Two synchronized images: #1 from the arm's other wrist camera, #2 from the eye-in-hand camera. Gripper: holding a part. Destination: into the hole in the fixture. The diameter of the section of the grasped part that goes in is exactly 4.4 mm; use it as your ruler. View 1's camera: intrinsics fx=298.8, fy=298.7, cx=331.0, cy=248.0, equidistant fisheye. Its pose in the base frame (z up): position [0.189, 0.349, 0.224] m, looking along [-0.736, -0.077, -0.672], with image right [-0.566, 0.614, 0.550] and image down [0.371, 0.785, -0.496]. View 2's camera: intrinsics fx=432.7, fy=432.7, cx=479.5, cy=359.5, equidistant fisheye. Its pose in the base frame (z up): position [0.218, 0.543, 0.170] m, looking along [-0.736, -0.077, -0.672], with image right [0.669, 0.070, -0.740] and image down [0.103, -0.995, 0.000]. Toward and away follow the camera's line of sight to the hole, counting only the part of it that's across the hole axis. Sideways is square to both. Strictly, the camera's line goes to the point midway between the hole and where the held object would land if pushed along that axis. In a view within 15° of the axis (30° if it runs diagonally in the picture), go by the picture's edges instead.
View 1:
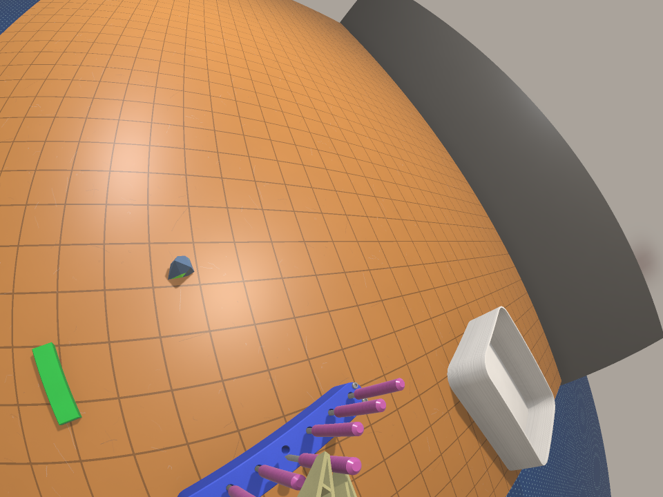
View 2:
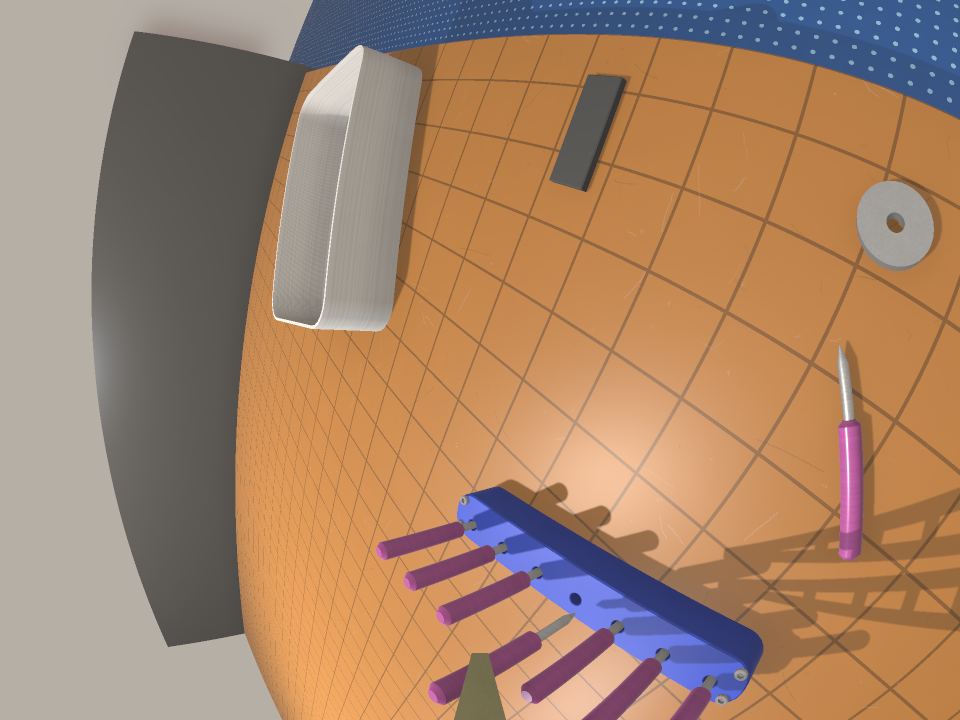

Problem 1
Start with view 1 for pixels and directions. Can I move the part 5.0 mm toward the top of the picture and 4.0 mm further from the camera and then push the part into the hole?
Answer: Yes. It's already straight, so go ahead.
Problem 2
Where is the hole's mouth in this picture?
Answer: [285, 449]
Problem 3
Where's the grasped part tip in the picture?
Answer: [285, 456]
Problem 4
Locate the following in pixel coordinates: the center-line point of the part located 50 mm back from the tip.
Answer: [325, 463]
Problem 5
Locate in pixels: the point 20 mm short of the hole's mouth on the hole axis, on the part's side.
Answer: [299, 451]
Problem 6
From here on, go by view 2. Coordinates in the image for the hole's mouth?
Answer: [575, 599]
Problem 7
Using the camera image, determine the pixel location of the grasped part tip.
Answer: [575, 613]
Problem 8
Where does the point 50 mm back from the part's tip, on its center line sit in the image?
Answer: [490, 665]
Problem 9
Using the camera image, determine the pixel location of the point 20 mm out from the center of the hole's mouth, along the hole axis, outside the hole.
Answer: [547, 617]
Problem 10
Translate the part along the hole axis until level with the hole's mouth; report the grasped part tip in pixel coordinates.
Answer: [586, 605]
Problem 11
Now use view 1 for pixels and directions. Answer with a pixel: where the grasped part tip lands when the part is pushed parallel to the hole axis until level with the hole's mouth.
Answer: [279, 455]
